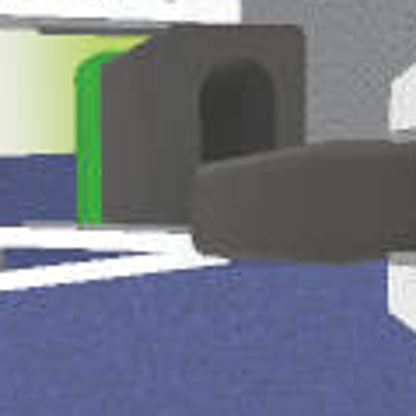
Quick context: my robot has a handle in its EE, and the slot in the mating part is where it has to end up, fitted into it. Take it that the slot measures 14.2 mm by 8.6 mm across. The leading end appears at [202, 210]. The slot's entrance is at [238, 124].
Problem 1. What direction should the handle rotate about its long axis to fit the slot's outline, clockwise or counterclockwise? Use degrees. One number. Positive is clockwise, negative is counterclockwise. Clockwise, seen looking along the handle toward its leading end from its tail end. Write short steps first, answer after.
Across its leading end, its midline runs from [201, 237] to [203, 182]
Matched to the slot, that would run from [202, 237] to [201, 182]
So it's rolled about 3° clockwise
Final answer: -3

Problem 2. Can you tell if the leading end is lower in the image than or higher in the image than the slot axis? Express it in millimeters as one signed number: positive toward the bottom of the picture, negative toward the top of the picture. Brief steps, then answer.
Leading end at [202, 210], slot at [238, 124]
Gap along the axis ≈ 2.6 mm
Pushed straight in, it lands at [195, 211]
Its miss has a component of 77.5 px toward the bottom of the picture
Scale that way ≈ 9.4 px/mm
Offset = 77.5 / 9.4 = 8.2 mm
Final answer: 8.2

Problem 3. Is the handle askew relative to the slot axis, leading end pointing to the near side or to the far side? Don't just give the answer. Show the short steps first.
If it were straight, the handle would be seen about 15° from end-on
It's seen about 13° from end-on
Its tail end leans 15 - 13 = 2° to the near side, so its leading end points to the far side
Final answer: far side

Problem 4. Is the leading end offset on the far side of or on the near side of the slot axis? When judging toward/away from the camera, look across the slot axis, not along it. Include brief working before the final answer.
Leading end at [202, 210], slot at [238, 124]
Gap along the axis ≈ 2.6 mm
Pushed straight in, it lands at [195, 211]
Its miss has a component of 56.1 px to the near side
Scale that way ≈ 8.92 px/mm
Offset = 56.1 / 8.92 = 6.3 mm
Final answer: near side

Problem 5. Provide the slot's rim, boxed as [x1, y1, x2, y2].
[199, 57, 276, 190]

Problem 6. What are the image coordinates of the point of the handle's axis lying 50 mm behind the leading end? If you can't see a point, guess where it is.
[352, 202]

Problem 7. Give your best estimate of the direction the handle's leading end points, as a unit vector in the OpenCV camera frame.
[-0.18, -0.15, 0.97]
